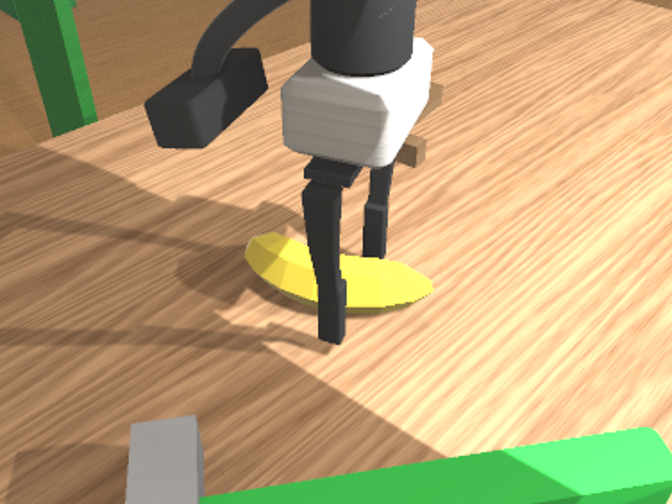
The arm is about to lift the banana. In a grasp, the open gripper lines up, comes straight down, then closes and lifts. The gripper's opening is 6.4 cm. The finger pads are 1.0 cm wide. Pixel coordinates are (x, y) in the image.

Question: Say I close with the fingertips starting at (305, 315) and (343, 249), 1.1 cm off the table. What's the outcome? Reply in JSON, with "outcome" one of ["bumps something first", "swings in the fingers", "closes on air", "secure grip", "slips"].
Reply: {"outcome": "secure grip"}
